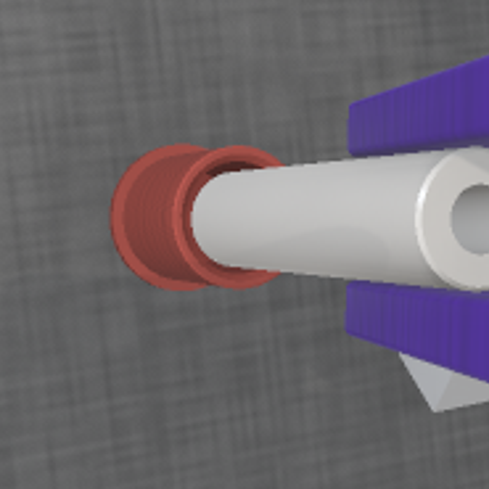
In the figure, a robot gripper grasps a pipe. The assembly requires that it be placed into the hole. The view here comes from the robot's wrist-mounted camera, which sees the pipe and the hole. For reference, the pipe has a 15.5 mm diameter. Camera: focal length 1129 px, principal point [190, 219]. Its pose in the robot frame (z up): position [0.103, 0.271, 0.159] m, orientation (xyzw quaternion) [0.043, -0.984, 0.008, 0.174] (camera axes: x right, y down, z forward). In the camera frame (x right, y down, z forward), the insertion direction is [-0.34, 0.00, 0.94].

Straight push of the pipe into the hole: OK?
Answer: Yes. It's lined up and straight, so slide it straight in.
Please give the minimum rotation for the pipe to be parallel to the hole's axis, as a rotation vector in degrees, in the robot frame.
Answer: [0, 0, 0]
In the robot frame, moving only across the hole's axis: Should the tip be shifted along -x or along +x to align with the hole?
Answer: -x
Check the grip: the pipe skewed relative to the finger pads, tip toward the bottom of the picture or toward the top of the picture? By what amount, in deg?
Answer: 0°
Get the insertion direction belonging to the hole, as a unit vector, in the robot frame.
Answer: [0.00, 0.00, -1.00]
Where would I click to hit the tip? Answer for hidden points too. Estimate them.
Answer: [236, 219]
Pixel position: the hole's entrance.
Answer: [241, 217]
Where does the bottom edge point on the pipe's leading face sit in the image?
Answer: [236, 266]
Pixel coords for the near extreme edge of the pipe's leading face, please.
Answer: [191, 219]
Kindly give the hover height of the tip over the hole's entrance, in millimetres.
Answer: 0
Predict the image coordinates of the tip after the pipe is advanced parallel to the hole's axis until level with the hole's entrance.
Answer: [235, 219]
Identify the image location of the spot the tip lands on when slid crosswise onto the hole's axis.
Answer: [241, 217]
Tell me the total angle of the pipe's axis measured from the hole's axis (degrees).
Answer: 0
